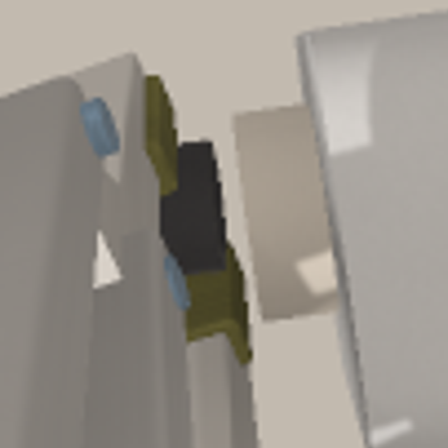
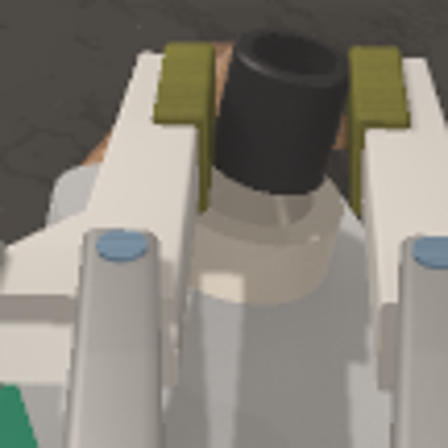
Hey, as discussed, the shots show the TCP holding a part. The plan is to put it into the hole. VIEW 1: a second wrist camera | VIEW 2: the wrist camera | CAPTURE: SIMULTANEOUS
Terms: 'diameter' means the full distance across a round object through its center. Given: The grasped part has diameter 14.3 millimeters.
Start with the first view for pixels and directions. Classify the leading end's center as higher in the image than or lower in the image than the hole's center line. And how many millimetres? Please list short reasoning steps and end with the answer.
Leading end at x=218, y=204, hole at x=247, y=217
Gap along the axis ≈ 2.9 mm
Pushed straight in, it lands at x=245, y=201
Its miss has a component of 16.2 px up in the image
Scale that way ≈ 9.33 px/mm
Offset = 16.2 / 9.33 = 1.7 mm
Answer: Higher, 1.7 mm
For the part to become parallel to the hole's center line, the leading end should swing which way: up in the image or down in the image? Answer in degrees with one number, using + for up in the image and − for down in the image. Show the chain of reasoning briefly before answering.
Leading end at x=218, y=204
10 mm back along its center line: x=127, y=215
If it were straight, that would be at x=127, y=217
The difference has a component of 1.9 px up in the image
At about 9.21 px/mm, that's 1.9 / 9.21 = 0.2 mm
Its rear end leans asin(0.2 / 10) = 1° that way, so its leading end points down in the image
Answer: +1
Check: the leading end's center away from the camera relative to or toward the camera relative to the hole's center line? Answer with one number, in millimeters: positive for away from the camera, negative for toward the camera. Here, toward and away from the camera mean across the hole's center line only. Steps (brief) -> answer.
The first view: leading end at x=218, y=204, hole at x=247, y=217
The second view: leading end at x=267, y=163, hole at x=251, y=188
Let g be the gap along the axis, d the offset away from the first view's camera, and s the offset downward in the first view
s ≈ -1.7 mm
In the first view it looks 2.9 mm out along the axis: 1.0 g - 0.02 d = 2.9
In the second view it looks 1.0 mm across the axis (right is positive): -0.57 d - 0.82 s = 1.0
Solving: g = 2.9 mm, d = 0.7 mm
Answer: +0.7
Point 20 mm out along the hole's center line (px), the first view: x=64, y=242
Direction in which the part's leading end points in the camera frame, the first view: [0.98, -0.13, -0.15]
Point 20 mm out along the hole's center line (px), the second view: x=290, y=40
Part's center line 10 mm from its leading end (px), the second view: x=286, y=88
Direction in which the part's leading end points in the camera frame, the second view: [-0.21, 0.91, 0.35]
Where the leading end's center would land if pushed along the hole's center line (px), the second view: x=261, y=184
